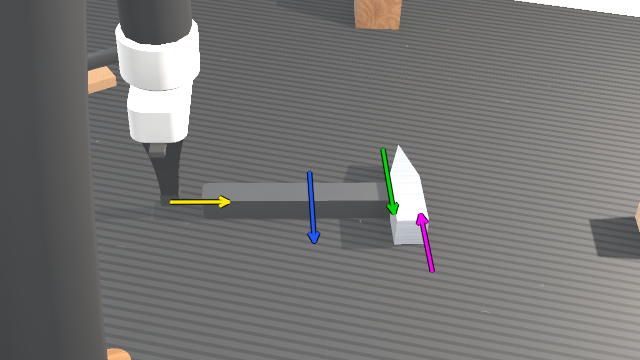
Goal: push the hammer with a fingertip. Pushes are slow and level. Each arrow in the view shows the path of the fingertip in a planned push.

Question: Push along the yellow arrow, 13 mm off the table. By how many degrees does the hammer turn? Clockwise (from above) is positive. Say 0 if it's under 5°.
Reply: 0
